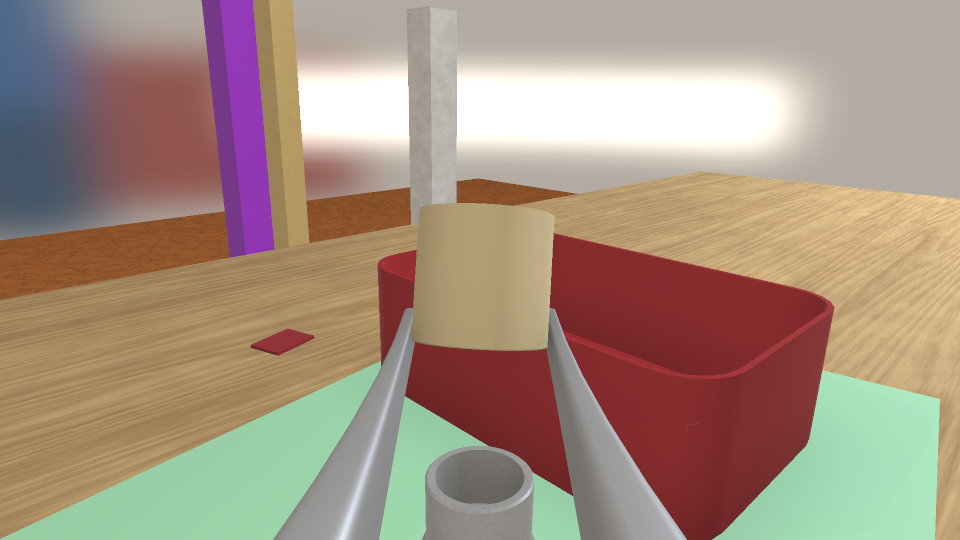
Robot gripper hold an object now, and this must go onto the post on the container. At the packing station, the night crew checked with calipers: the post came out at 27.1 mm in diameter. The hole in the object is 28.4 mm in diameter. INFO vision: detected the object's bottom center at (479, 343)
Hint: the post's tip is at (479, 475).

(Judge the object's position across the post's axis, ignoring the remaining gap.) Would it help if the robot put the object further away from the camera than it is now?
No

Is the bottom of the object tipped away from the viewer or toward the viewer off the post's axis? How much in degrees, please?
19.0° toward

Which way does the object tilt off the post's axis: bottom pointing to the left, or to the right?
left

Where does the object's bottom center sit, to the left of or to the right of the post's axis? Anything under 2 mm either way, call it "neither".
neither

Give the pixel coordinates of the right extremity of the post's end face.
(531, 476)

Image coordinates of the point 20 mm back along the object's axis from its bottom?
(483, 261)

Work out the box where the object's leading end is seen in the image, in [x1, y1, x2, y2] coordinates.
[411, 337, 547, 351]

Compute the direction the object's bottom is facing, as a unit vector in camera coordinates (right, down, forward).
[-0.06, 1.00, -0.04]

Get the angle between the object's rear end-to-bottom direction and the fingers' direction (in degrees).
114.0

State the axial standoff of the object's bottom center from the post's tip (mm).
32.4

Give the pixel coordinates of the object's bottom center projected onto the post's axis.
(481, 355)

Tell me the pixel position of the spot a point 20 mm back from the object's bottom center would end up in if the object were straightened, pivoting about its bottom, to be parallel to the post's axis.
(480, 264)

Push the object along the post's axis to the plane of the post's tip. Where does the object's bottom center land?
(477, 458)
